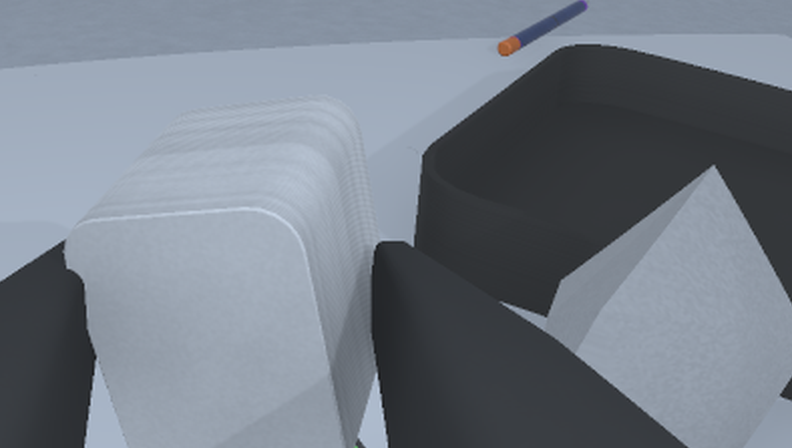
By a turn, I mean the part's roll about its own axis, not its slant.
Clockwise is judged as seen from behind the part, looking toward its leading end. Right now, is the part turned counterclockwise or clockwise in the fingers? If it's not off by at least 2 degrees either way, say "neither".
Counterclockwise
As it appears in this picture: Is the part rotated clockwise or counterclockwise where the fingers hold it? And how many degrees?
Counterclockwise, 14 degrees
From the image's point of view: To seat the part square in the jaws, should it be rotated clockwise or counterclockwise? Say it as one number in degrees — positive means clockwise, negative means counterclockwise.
14
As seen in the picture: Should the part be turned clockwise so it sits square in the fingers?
Yes
